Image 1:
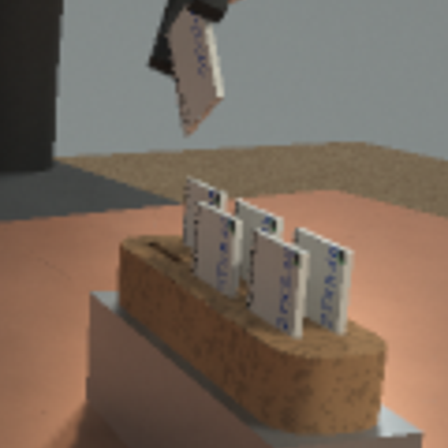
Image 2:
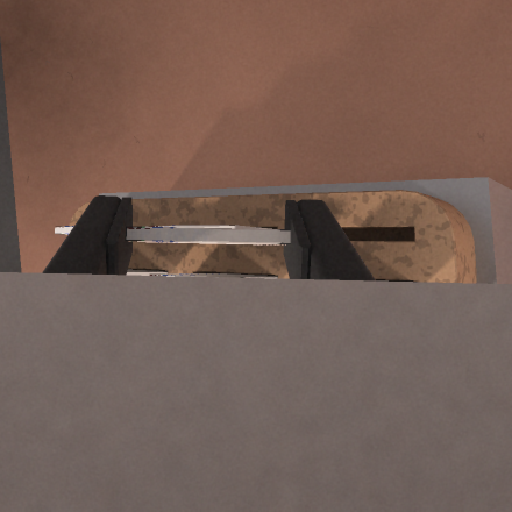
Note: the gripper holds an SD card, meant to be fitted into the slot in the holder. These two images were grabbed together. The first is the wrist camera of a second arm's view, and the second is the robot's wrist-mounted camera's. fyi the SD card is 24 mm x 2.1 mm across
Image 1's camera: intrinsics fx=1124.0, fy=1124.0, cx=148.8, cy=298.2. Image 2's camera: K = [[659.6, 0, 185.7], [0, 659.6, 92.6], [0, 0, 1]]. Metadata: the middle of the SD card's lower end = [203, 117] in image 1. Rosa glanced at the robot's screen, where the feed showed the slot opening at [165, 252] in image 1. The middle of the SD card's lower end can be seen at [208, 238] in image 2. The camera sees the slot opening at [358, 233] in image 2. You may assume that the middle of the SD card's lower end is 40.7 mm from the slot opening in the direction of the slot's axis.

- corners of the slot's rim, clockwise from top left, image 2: [308, 226], [413, 226], [414, 241], [308, 240]
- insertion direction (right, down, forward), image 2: [0.57, 0.21, 0.79]
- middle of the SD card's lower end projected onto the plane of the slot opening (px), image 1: [193, 264]

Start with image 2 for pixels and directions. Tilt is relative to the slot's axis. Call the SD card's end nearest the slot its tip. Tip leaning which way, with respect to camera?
Away from the camera.

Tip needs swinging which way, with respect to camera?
Toward the camera.
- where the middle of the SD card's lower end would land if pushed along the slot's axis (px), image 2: [300, 244]
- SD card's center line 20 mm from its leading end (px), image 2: [208, 236]

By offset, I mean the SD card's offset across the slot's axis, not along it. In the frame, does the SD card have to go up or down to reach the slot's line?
It has to go up in the frame.

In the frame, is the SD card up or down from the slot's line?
It's down from the line in the frame.
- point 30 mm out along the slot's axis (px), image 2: [301, 227]
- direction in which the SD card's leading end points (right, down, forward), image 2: [0.03, 0.23, 0.97]
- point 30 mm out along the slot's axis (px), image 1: [171, 148]
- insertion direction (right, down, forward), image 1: [-0.05, 0.96, 0.28]

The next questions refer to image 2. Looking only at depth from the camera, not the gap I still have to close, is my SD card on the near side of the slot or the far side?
It's on the far side.
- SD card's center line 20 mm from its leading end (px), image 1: [191, 50]

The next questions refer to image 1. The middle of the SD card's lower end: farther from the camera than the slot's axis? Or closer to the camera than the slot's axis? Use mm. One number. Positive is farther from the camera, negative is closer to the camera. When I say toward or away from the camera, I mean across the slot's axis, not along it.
-12

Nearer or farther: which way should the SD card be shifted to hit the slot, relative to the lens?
Farther
